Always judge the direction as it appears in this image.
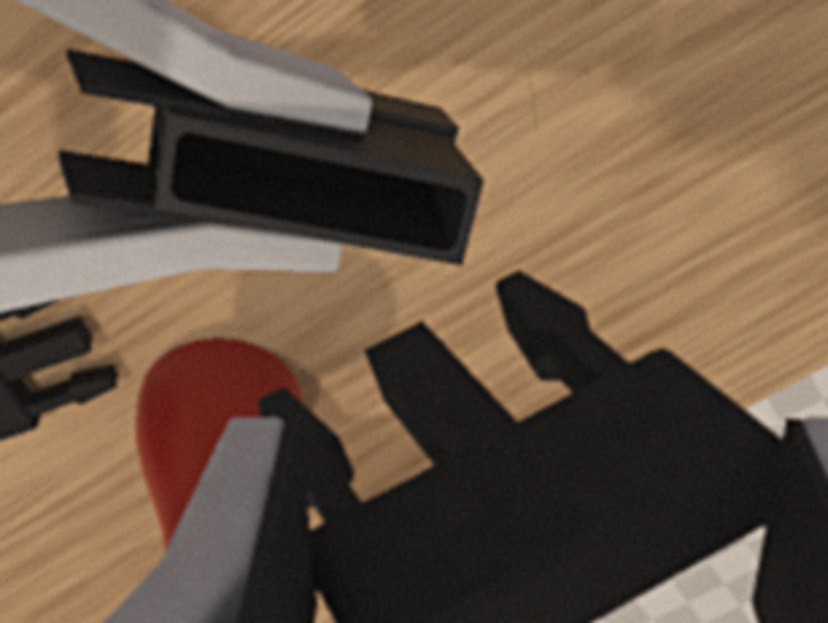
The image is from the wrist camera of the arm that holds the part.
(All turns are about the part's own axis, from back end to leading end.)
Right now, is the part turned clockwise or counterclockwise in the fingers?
counterclockwise
